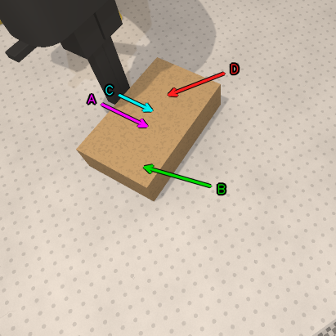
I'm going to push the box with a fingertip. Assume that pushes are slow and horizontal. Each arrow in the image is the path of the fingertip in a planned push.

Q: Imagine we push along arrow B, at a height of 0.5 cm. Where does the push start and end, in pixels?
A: From [210, 186] to [145, 167]

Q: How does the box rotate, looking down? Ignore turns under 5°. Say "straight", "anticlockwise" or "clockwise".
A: clockwise
